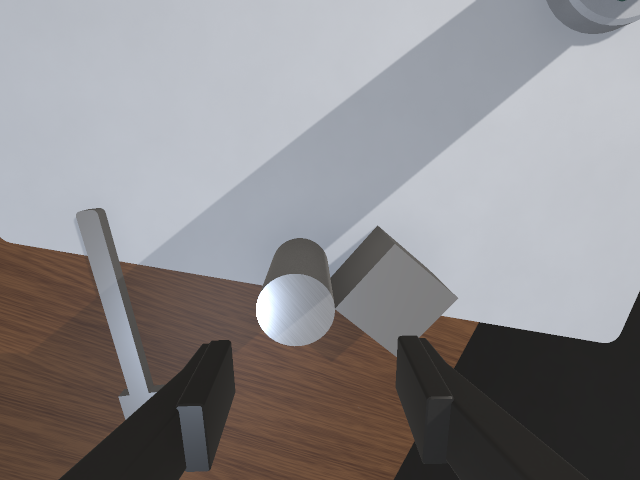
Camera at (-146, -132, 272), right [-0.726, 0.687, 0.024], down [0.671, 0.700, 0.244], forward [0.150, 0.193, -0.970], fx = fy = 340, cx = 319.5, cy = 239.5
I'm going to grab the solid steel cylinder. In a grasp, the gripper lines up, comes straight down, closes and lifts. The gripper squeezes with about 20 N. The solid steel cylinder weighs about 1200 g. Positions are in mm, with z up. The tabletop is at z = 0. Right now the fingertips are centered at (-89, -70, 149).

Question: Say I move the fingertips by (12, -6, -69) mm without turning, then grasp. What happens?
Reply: It's held firmly, and lifts cleanly.

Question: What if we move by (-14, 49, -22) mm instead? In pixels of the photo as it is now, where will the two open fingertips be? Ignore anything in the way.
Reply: (336, 384) and (470, 381)

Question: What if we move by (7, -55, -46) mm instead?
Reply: (164, 253) and (295, 251)
